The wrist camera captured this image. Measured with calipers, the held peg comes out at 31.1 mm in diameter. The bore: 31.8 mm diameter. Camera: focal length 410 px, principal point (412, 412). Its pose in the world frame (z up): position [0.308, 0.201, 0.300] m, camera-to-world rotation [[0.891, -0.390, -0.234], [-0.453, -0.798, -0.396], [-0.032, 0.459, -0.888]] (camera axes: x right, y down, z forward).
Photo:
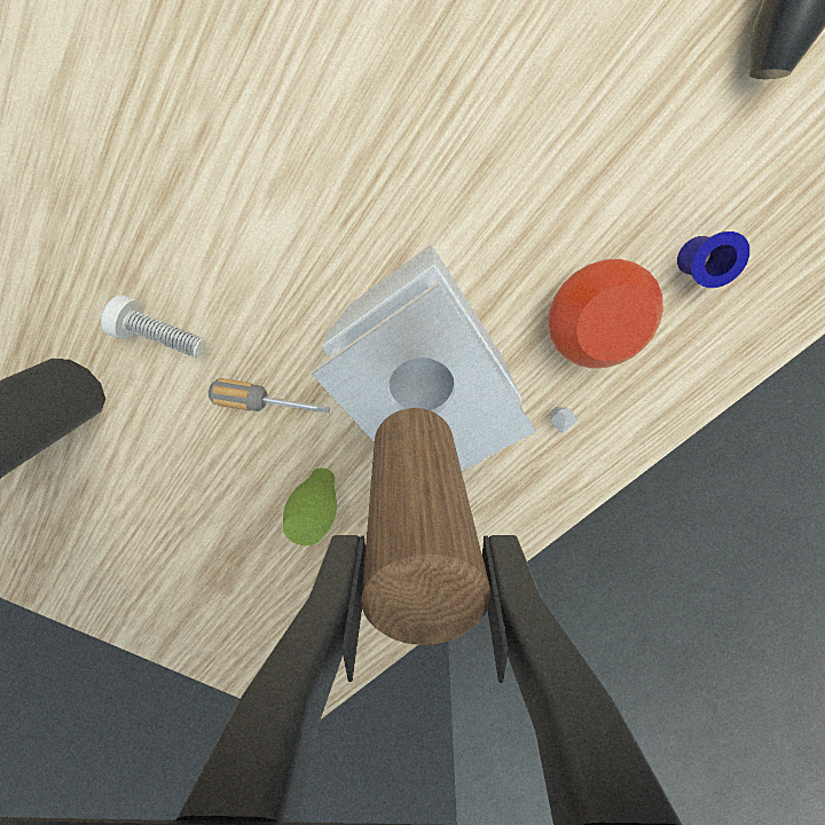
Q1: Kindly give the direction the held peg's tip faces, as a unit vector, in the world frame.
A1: [-0.06, 0.04, -1.00]
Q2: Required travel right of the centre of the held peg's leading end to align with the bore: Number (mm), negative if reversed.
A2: 4.4
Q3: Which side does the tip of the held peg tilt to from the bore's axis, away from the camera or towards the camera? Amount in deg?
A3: away, 3.0°
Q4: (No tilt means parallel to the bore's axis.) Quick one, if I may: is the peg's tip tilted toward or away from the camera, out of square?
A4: Away
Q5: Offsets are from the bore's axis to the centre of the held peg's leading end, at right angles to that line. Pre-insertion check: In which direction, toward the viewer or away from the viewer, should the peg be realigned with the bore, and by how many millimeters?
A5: Toward the viewer, 2.9 mm
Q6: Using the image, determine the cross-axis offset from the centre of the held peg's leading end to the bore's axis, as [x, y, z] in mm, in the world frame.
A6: [5.2, 0.8, 0.0]
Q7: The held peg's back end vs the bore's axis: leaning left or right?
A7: right
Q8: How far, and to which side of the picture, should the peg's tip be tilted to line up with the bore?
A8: 1.8° to the right
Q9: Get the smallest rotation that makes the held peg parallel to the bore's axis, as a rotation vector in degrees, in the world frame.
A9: [2, -3, 0]
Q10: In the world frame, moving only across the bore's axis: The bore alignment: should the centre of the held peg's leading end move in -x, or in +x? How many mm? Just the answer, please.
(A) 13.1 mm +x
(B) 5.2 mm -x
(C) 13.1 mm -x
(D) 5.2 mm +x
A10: D
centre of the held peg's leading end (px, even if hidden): (413, 440)
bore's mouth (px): (421, 388)
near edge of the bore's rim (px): (420, 357)
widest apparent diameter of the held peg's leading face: 68 px
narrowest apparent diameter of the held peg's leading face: 58 px
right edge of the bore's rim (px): (454, 387)
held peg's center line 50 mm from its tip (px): (420, 530)
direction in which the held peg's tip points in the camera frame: [-0.04, -0.46, 0.89]
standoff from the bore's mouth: 38.8 mm
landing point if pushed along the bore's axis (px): (412, 394)
